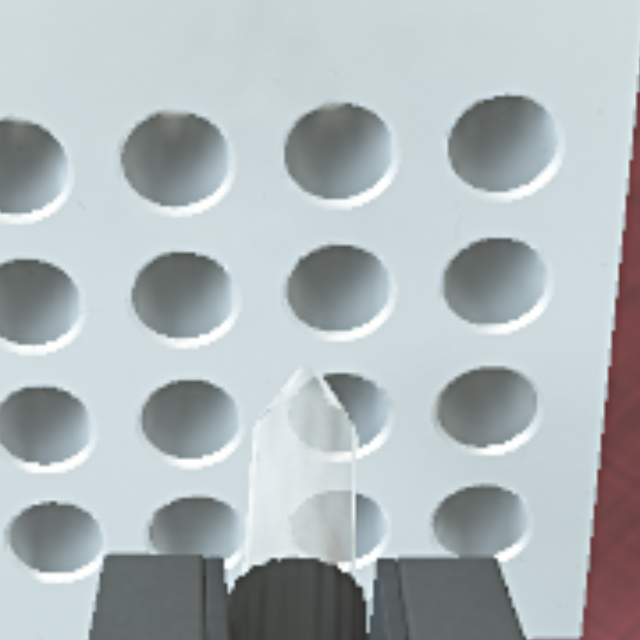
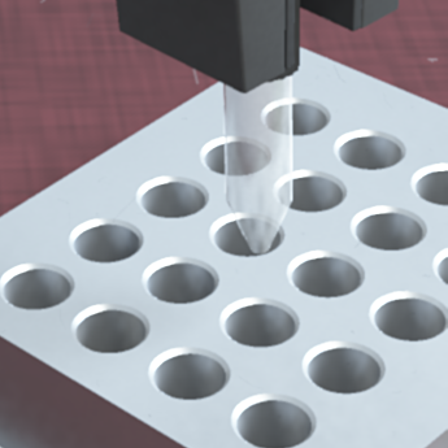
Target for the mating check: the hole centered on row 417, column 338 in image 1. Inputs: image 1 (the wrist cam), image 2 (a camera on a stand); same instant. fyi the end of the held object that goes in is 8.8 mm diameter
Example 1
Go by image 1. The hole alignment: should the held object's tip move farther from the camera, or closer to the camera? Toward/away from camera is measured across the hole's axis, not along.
Farther
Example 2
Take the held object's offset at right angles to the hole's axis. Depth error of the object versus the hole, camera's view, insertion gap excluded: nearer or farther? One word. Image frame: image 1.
nearer
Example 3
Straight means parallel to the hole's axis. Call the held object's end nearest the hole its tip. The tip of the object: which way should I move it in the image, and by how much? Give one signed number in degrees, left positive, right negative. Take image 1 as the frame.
6°
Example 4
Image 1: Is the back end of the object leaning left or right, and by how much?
Left, 6°
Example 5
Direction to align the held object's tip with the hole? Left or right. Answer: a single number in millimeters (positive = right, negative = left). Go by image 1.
2.4
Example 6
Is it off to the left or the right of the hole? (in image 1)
left
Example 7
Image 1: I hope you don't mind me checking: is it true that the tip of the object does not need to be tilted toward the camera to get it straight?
Yes
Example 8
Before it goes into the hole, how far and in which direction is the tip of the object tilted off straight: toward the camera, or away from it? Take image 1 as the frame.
5° toward the camera
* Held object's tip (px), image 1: (307, 376)
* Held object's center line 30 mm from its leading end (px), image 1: (296, 630)
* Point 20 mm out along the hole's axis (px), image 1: (355, 553)
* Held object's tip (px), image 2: (259, 249)
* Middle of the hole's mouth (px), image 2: (180, 280)
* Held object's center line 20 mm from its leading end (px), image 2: (257, 116)
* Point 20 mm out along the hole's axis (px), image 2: (178, 162)
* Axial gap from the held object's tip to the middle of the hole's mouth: 8.9 mm
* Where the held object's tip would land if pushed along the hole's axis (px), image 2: (259, 301)
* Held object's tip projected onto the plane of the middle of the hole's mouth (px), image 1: (301, 320)
